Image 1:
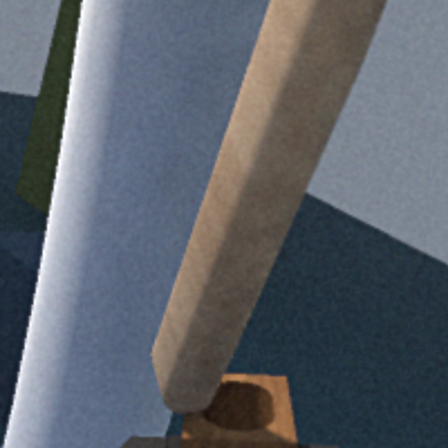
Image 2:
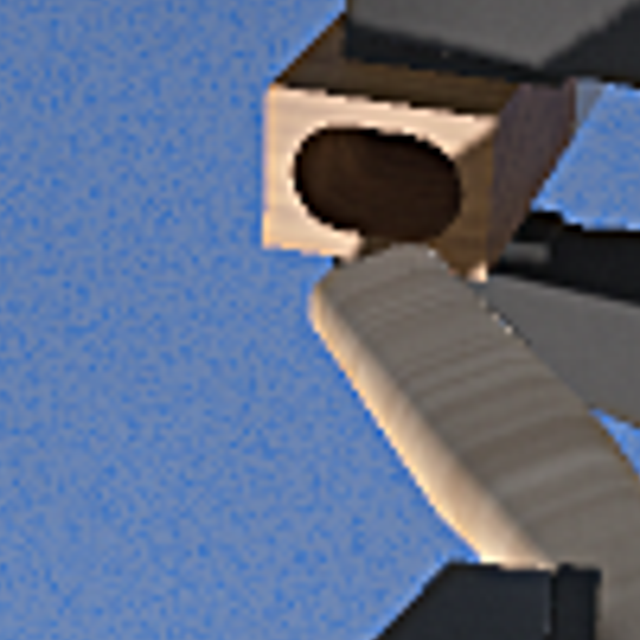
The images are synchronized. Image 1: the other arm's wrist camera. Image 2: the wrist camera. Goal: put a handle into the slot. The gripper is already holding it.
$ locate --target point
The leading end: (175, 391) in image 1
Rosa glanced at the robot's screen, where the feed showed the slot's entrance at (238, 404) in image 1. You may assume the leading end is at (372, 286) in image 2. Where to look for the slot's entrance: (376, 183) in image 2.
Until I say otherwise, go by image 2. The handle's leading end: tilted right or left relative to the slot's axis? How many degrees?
left, 26°
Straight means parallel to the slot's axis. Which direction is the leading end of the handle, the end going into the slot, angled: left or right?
left
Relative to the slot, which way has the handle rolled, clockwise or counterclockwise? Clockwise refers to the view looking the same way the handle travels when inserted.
counterclockwise
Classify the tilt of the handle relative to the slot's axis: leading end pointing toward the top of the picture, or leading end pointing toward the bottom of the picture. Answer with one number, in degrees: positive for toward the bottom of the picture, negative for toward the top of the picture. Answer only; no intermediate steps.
11
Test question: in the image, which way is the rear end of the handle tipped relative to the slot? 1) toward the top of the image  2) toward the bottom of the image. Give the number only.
1
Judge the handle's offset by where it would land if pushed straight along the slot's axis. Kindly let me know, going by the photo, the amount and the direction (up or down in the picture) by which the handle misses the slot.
Down, 8.8 mm
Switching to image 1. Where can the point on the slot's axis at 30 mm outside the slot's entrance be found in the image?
(252, 193)
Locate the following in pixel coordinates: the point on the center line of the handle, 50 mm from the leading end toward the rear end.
(294, 87)
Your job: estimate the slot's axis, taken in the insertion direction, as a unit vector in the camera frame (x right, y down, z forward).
[-0.04, 0.92, 0.39]
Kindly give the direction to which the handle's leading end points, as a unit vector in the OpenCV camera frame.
[-0.25, 0.63, 0.73]
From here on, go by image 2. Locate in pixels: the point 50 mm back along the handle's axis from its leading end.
(497, 438)
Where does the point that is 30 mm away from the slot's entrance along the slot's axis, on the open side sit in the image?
(264, 324)
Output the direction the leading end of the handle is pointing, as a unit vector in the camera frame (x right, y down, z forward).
[-0.27, -0.22, 0.94]
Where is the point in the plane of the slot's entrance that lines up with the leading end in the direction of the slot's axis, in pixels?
(378, 277)
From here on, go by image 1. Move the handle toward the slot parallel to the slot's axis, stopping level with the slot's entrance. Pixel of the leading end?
(175, 403)
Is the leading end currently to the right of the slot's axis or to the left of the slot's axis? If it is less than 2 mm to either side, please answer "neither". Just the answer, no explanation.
left
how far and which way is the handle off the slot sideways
8.8 mm left
